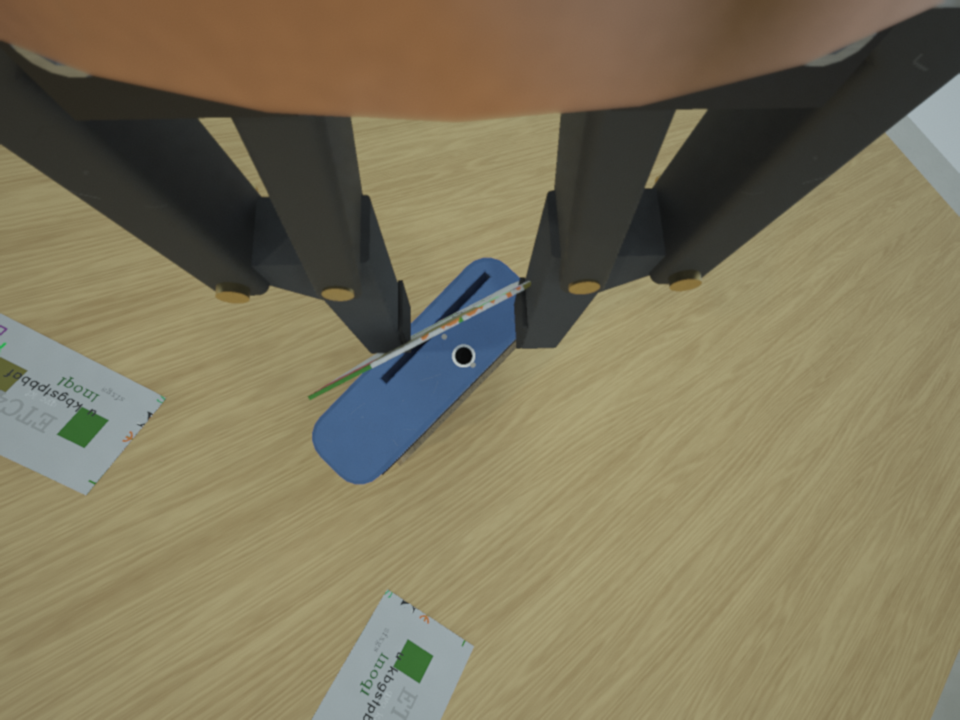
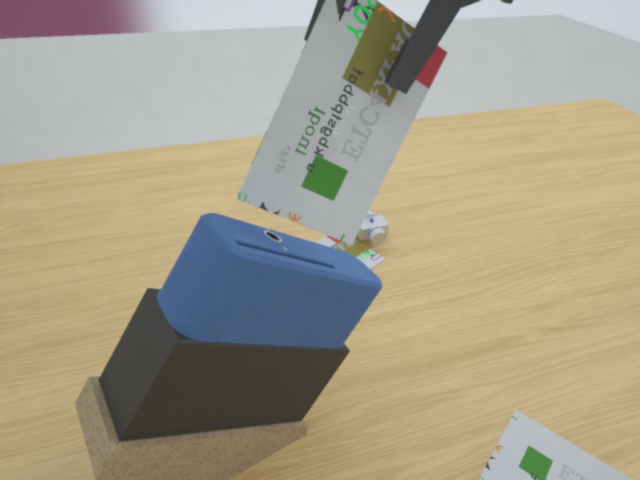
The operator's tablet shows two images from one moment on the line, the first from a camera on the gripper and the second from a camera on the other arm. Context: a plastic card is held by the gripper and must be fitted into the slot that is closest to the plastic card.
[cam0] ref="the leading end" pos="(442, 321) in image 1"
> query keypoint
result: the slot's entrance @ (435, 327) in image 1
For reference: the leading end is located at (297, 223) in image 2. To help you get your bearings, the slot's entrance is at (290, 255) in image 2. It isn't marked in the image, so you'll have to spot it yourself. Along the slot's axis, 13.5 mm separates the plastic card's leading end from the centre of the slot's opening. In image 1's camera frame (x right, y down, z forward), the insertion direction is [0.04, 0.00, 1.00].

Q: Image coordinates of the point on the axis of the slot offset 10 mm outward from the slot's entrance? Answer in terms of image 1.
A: (431, 326)
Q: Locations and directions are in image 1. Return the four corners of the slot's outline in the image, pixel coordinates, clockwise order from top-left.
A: (484, 270), (490, 276), (385, 384), (380, 378)
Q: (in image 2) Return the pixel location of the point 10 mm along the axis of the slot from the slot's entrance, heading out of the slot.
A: (303, 235)
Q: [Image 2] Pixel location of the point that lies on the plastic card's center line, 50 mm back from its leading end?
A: (353, 105)
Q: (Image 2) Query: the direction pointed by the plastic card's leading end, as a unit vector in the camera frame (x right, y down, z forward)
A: [-0.43, 0.89, 0.15]
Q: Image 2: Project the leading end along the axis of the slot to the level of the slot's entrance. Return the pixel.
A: (280, 251)
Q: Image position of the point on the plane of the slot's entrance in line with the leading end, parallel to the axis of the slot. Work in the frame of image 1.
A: (446, 323)
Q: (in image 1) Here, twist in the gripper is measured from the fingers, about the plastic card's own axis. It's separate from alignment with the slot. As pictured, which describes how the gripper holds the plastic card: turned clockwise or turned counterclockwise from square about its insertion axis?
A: It's held turned counterclockwise from square.
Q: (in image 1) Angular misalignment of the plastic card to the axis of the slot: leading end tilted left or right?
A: left
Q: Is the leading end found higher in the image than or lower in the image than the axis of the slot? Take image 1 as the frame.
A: higher
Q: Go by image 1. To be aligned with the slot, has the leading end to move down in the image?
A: yes
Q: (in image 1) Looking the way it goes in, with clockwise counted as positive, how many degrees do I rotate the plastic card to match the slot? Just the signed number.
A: -18
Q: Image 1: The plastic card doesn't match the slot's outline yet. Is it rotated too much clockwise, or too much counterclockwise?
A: It's rotated too much clockwise.
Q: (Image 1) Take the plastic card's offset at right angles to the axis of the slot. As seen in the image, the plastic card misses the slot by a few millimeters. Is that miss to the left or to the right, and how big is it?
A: To the right, 4.4 mm
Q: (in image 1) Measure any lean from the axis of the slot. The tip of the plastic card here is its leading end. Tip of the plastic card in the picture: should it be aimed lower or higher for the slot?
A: lower
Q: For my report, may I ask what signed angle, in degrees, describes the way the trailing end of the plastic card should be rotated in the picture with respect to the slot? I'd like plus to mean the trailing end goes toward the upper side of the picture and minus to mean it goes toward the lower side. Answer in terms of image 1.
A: +5°
